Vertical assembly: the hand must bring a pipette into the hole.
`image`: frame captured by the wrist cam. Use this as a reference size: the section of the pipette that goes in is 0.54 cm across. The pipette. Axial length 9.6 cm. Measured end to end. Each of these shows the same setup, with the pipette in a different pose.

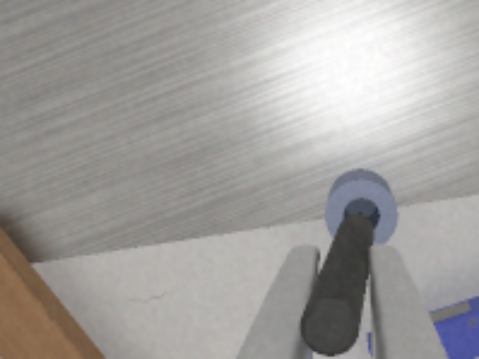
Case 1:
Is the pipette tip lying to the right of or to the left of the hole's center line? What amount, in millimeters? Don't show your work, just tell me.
0.1 mm left
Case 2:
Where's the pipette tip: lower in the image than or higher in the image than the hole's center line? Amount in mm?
1.7 mm higher
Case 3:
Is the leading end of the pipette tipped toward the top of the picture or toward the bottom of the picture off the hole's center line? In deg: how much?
0 degrees
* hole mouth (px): (361, 216)
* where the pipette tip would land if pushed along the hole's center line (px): (361, 210)
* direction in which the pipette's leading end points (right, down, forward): [0.09, -0.12, 0.99]

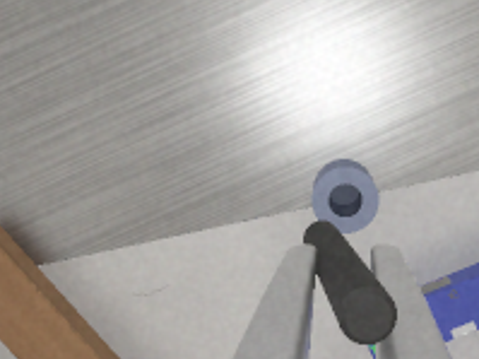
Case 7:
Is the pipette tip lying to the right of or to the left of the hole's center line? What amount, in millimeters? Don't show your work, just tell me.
9.5 mm left
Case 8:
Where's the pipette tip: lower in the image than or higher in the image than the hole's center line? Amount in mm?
2.8 mm lower
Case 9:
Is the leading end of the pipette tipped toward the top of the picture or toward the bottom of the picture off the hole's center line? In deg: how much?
2 degrees down
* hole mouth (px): (345, 200)
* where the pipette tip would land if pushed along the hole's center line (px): (314, 209)
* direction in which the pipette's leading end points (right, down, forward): [-0.12, -0.08, 0.99]

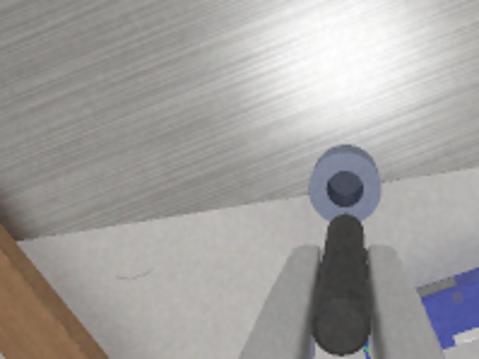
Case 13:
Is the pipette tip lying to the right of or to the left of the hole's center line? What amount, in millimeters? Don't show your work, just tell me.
0.4 mm right
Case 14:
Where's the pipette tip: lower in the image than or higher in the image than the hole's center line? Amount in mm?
6.2 mm lower
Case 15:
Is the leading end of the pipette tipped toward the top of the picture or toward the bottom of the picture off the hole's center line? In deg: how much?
0 degrees
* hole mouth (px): (345, 189)
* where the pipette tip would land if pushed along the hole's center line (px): (346, 210)
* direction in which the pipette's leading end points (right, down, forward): [0.02, -0.12, 0.99]

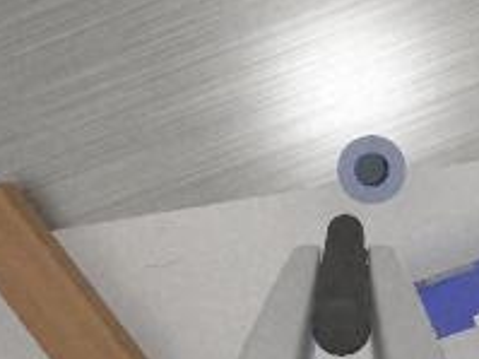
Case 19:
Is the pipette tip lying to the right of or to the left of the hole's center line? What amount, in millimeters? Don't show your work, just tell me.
7.9 mm left
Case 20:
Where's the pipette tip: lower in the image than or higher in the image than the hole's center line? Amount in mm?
12.0 mm lower
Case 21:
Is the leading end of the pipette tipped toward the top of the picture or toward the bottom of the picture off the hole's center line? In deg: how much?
5 degrees up
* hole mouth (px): (371, 169)
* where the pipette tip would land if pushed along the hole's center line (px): (345, 209)
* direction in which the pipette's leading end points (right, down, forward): [0.02, -0.12, 0.99]

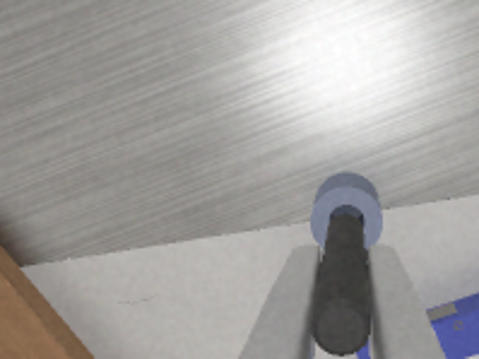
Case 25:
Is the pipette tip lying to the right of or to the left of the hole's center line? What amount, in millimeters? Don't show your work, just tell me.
0.1 mm left
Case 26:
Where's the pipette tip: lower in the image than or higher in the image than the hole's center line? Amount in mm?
3.8 mm higher
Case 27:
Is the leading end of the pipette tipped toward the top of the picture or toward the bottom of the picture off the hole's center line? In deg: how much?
2 degrees down
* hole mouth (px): (346, 222)
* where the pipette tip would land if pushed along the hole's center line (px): (346, 209)
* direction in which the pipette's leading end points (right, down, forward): [0.02, -0.12, 0.99]

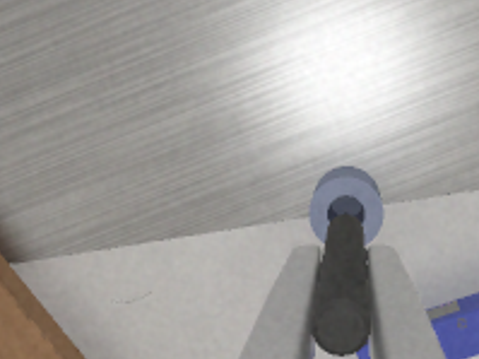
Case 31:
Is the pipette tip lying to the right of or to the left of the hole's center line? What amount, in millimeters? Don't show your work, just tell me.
0.0 mm
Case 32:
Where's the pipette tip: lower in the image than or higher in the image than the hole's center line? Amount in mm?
0.0 mm
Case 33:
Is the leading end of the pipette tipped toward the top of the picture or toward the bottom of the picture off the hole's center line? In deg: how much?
0 degrees
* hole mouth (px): (346, 214)
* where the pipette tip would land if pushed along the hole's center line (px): (346, 214)
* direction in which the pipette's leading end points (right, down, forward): [0.02, -0.12, 0.99]

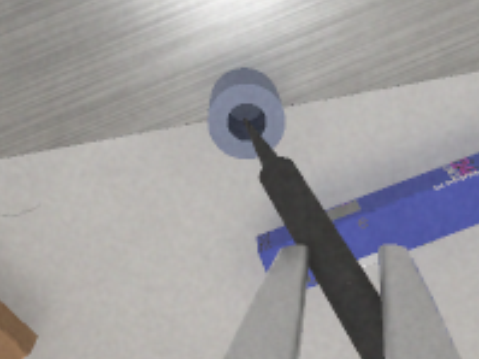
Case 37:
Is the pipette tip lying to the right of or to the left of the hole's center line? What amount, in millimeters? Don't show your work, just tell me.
0.6 mm left
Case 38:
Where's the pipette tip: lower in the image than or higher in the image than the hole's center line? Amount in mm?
2.6 mm higher
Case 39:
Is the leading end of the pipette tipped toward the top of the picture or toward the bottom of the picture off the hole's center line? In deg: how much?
19 degrees up
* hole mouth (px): (246, 122)
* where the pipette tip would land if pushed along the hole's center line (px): (244, 112)
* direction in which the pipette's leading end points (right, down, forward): [-0.40, -0.56, 0.72]

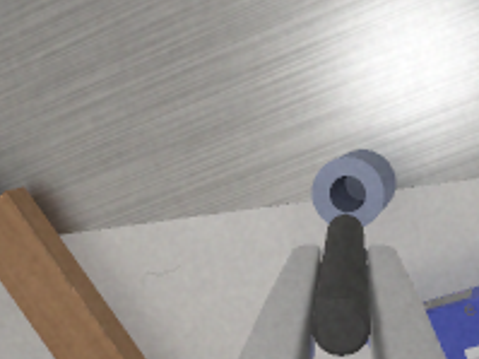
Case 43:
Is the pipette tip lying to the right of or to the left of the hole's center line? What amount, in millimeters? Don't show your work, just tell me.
0.5 mm right
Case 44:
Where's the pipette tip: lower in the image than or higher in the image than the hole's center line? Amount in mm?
5.2 mm lower
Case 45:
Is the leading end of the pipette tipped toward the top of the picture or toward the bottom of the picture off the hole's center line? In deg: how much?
1 degree up
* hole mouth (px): (347, 193)
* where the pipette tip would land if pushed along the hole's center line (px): (349, 211)
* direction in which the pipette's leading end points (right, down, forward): [0.02, -0.12, 0.99]
